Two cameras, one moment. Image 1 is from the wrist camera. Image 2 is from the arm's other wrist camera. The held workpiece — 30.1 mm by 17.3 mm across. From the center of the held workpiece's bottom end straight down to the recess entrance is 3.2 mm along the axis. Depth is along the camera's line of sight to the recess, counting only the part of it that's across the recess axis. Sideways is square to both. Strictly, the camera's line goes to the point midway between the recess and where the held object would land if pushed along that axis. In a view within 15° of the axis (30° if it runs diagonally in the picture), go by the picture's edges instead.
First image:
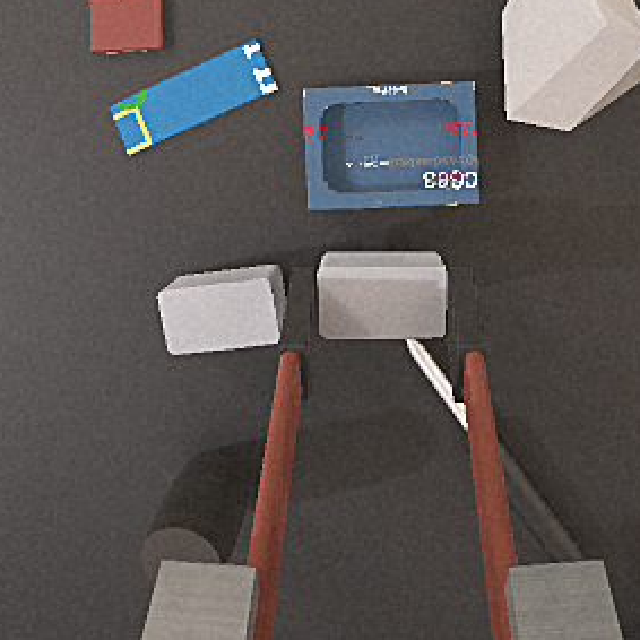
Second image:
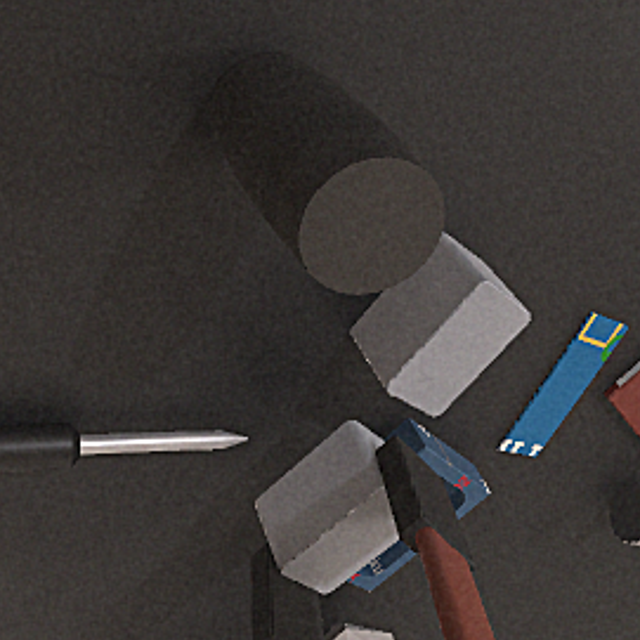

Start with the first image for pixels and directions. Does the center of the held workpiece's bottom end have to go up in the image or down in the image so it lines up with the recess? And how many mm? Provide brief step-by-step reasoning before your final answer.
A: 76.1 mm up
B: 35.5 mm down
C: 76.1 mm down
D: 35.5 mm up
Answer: Leading end at (381,285), recess at (391,146)
Gap along the axis ≈ 3.2 mm
Pushed straight in, it lands at (381,282)
Its miss has a component of 136.5 px down in the image
Scale that way ≈ 3.85 px/mm
Offset = 136.5 / 3.85 = 35.5 mm
Final answer: D

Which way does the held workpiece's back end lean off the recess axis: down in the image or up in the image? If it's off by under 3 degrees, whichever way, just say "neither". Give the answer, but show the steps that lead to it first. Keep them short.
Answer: Leading end at (381,285)
20 mm back along its center line: (382,303)
If it were straight, that would be at (381,303)
The difference has a component of 0.2 px down in the image
At about 4.18 px/mm, that's 0.2 / 4.18 = 0.0 mm
Its back end leans asin(0.0 / 20) = 0° that way
Final answer: neither

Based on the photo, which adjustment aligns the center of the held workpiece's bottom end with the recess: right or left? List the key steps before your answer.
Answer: Leading end at (381,285), recess at (391,146)
Gap along the axis ≈ 3.2 mm
Pushed straight in, it lands at (381,282)
Its miss has a component of 10.0 px left
Scale that way ≈ 3.89 px/mm
Offset = 10.0 / 3.89 = 2.6 mm
Final answer: right

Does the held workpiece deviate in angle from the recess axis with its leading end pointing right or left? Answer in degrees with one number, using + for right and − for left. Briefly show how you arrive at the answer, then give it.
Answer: Leading end at (381,285)
20 mm back along its center line: (382,303)
If it were straight, that would be at (381,303)
The difference has a component of 0.7 px right
At about 4.34 px/mm, that's 0.7 / 4.34 = 0.2 mm
Its back end leans asin(0.2 / 20) = 1° that way, so its leading end points left
Final answer: -1
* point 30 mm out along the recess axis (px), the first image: (393,151)
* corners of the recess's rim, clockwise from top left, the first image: (318,103), (459,97), (463,188), (323,194)
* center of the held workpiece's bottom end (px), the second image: (323,476)
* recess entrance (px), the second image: (396,526)
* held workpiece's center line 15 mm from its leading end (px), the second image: (346,525)
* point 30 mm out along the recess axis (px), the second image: (442,619)
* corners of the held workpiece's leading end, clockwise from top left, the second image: (250,503), (350,416), (396,449), (299,529)
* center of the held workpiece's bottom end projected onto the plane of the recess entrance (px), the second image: (319,466)
